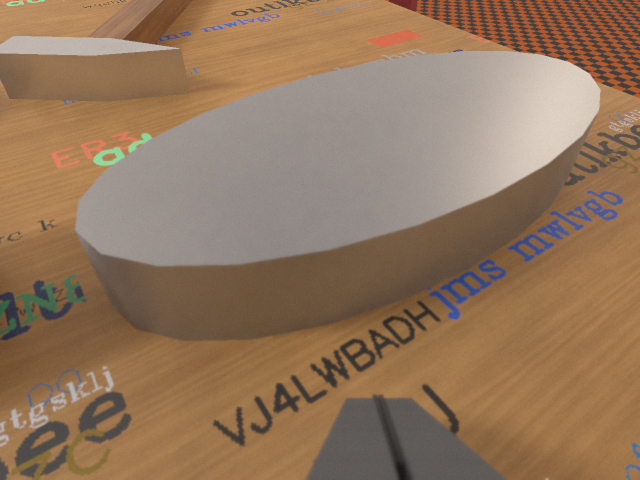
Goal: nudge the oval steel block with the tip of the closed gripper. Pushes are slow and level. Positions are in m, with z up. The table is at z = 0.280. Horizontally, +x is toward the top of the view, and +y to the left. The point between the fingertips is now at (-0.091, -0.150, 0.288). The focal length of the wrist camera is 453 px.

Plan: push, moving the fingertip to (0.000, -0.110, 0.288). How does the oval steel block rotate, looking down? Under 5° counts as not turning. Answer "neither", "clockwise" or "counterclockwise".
clockwise
